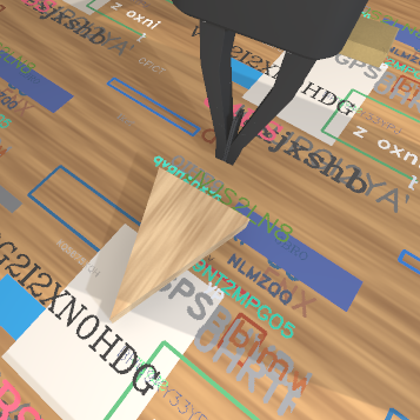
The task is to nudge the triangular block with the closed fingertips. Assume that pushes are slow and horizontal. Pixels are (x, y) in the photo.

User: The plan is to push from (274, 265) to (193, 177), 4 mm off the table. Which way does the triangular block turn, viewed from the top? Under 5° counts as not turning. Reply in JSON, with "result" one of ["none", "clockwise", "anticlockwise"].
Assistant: {"result": "anticlockwise"}
